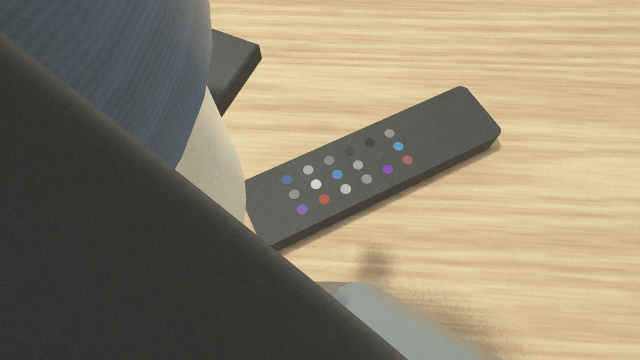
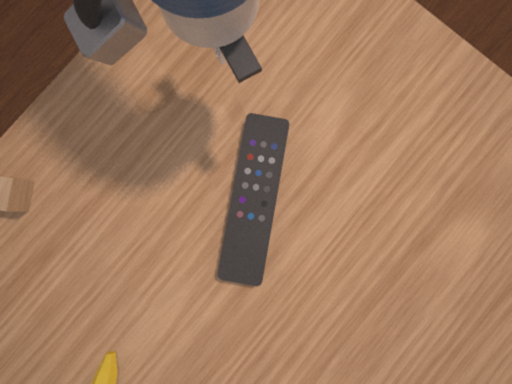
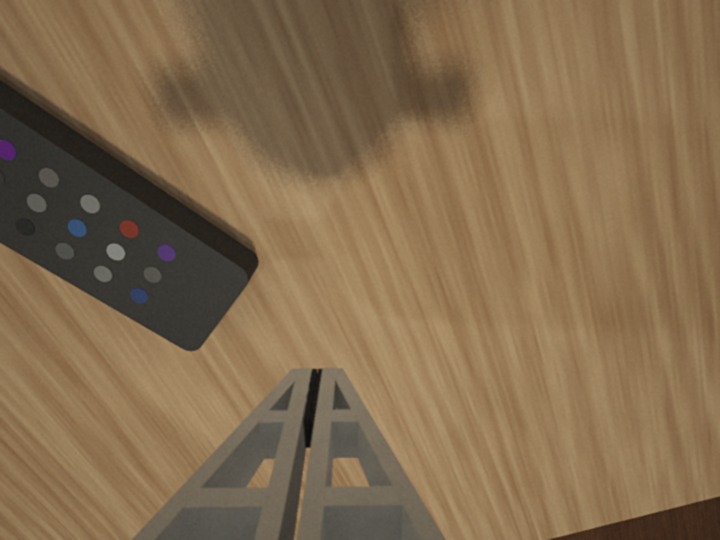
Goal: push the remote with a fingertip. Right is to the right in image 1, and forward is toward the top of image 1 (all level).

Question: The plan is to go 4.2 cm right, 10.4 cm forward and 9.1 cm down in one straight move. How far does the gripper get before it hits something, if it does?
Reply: About 11.9 cm
